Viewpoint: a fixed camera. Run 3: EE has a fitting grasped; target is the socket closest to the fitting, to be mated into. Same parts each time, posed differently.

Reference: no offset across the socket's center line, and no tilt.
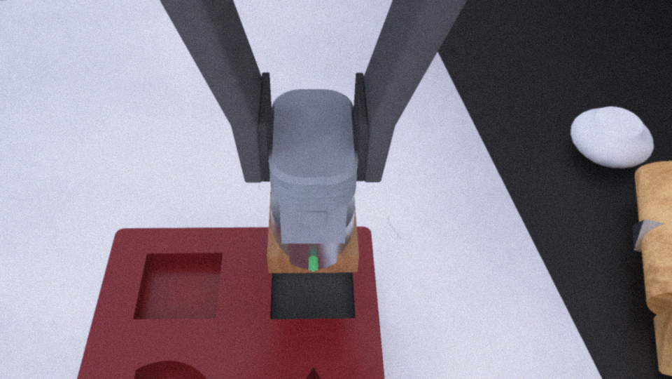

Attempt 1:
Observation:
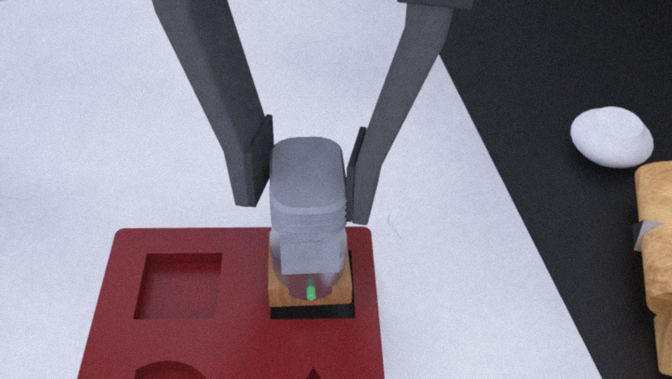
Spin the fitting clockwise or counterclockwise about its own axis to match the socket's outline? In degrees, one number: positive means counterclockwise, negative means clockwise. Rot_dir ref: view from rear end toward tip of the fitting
-2
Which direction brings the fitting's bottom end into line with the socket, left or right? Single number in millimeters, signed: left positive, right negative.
-1.3
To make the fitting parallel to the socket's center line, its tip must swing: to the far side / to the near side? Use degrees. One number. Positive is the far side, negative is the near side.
+8
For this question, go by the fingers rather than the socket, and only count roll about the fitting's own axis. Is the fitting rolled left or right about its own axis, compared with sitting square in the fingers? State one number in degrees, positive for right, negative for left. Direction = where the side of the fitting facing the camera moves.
+16
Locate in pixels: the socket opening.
[312, 283]
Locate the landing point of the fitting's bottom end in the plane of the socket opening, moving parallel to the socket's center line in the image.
[309, 279]
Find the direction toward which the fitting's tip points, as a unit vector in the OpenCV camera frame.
[-0.02, 0.77, 0.63]

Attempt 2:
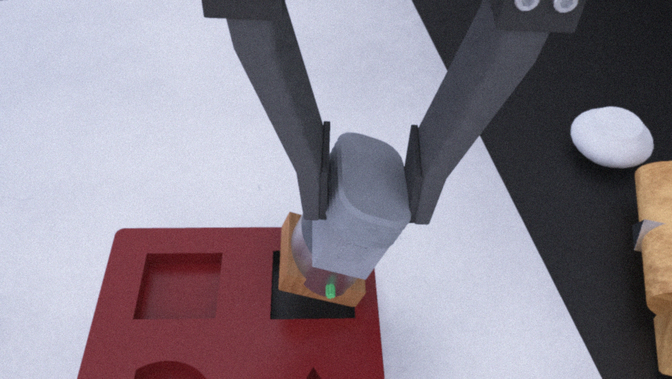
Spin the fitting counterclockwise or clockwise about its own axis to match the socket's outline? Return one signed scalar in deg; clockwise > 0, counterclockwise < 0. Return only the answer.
-1
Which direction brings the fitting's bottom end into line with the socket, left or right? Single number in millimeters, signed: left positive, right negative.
+1.3
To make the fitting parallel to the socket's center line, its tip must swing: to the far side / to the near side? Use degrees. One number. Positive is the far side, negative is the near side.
+3
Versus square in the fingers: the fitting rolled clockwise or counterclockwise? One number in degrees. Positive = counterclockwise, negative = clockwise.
+3
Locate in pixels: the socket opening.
[312, 283]
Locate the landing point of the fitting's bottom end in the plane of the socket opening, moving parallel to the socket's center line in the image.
[316, 279]
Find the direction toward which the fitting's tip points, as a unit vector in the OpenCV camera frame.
[-0.39, 0.67, 0.64]
